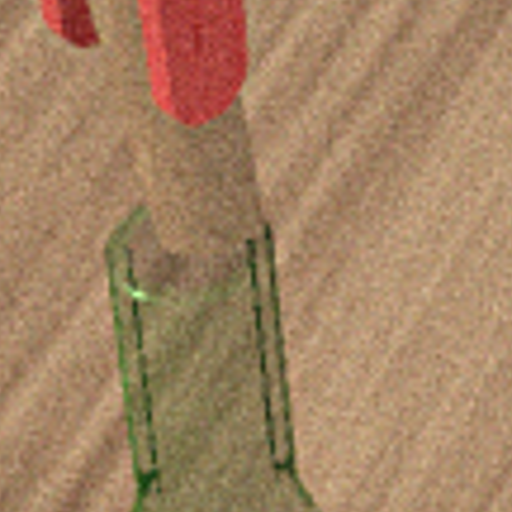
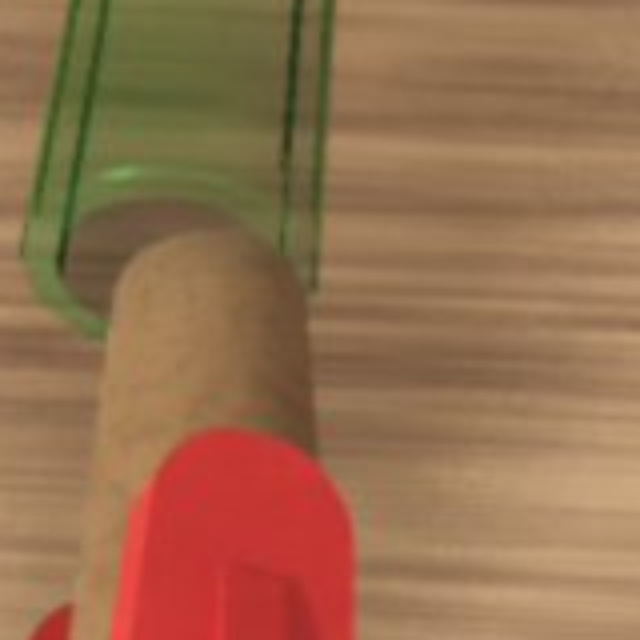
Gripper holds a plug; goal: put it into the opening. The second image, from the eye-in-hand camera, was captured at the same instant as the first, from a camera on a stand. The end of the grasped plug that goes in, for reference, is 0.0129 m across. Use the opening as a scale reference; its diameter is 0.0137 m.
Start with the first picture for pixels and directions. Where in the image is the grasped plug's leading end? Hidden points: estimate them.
[211, 224]

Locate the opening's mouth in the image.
[189, 244]

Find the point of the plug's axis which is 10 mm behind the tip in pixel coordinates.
[191, 147]

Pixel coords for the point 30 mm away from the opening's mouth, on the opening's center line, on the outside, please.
[164, 31]

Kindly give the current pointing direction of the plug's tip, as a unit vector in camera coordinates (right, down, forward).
[0.18, 0.85, 0.50]

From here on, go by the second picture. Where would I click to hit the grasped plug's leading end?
[210, 305]

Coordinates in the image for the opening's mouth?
[168, 271]

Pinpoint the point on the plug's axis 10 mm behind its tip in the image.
[207, 422]

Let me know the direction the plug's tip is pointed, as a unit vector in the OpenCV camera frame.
[-0.05, -0.58, 0.81]

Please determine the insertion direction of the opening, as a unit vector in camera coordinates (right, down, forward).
[0.03, -0.71, 0.70]

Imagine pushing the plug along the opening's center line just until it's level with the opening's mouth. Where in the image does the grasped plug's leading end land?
[211, 289]

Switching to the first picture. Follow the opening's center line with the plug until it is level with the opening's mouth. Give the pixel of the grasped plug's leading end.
[212, 232]

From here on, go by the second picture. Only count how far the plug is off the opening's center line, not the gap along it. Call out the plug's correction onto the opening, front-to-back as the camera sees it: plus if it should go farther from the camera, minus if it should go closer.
-1 mm

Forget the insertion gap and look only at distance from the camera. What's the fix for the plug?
Move it toward the camera.

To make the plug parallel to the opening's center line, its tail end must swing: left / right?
left

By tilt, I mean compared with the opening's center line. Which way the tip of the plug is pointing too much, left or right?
It points too much to the left.

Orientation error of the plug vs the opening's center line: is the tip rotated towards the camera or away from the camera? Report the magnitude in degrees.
10.4° away

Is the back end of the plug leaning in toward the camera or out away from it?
toward
